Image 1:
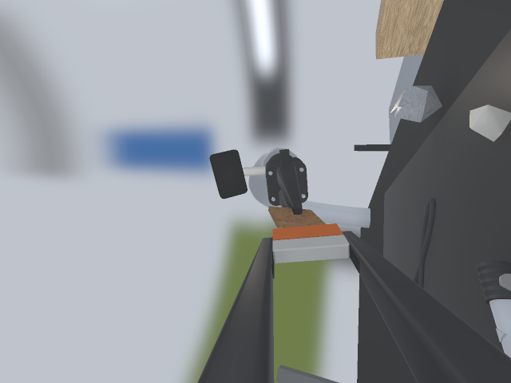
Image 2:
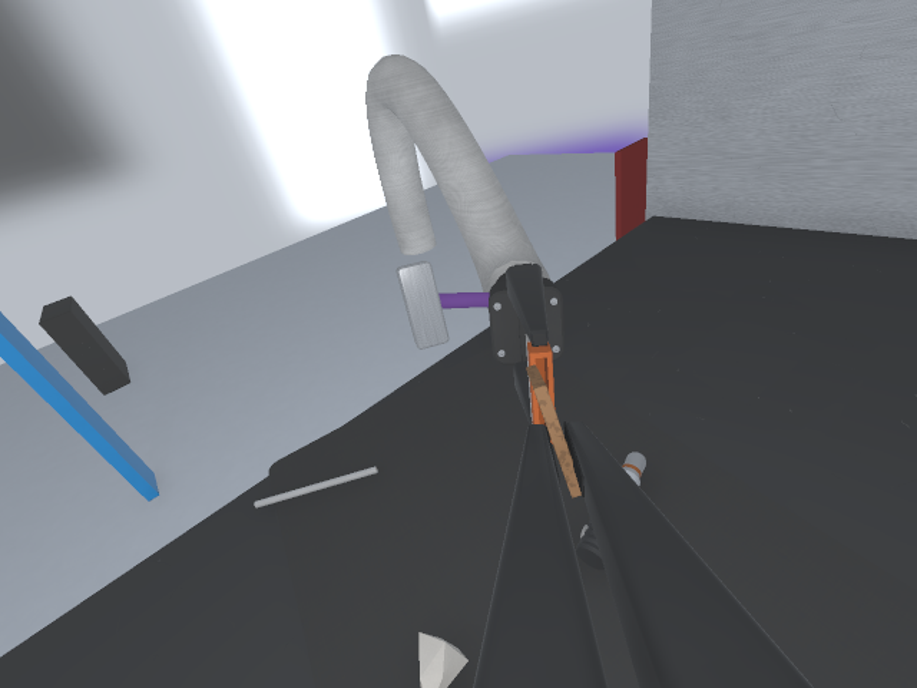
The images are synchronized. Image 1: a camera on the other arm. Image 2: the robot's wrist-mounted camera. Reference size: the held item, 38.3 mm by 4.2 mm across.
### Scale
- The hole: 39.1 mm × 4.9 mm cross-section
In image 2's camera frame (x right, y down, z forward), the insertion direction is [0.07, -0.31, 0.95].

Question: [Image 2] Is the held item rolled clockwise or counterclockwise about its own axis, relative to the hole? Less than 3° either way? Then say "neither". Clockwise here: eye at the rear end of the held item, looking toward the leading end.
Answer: counterclockwise
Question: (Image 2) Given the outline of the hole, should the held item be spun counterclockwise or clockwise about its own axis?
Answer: clockwise
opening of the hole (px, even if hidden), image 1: (304, 232)
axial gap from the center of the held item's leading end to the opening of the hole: 8 mm
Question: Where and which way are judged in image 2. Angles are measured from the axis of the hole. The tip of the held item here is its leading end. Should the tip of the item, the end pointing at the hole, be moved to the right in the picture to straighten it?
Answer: Yes
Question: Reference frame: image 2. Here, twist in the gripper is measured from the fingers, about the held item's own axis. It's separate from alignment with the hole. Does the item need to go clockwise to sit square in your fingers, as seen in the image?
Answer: Yes
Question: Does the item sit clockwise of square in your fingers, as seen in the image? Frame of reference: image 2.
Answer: No
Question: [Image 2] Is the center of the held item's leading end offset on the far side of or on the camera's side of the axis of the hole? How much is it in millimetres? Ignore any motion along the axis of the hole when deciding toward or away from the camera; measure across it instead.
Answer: 0 mm
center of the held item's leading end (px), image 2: (545, 409)
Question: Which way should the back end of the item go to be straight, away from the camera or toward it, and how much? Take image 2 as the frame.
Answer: Away from the camera, 10.5 degrees.
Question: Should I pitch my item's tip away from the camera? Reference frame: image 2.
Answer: No.
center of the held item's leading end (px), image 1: (303, 226)
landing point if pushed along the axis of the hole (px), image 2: (543, 400)
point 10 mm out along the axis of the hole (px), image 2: (546, 411)
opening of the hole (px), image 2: (543, 400)
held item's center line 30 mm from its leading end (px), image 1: (292, 212)
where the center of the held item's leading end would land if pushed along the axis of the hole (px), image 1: (304, 232)
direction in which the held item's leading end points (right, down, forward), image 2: [0.07, -0.12, 0.99]
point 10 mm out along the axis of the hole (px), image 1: (302, 225)
